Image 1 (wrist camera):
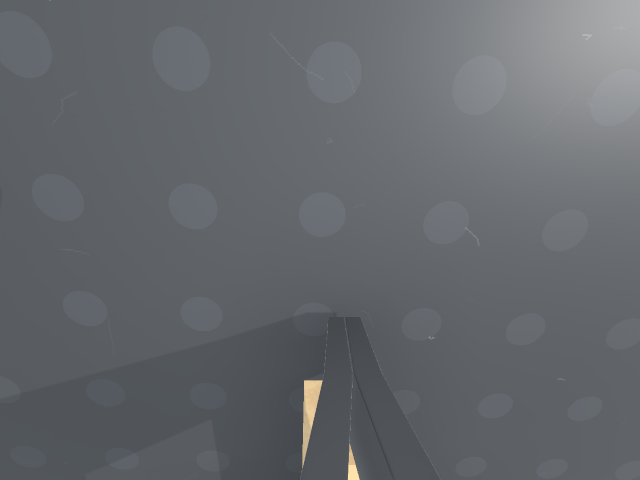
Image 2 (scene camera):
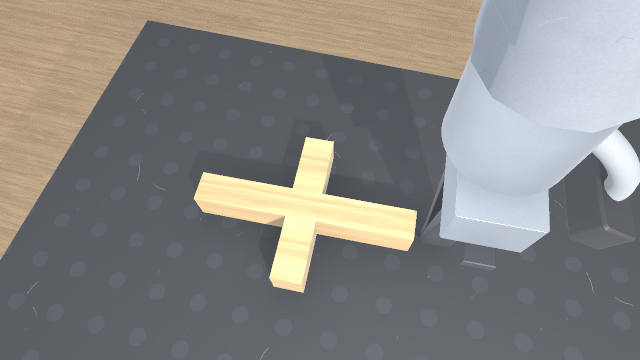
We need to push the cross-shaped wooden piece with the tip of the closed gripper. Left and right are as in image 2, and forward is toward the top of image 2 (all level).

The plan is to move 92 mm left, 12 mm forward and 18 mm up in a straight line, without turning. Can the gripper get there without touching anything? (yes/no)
no
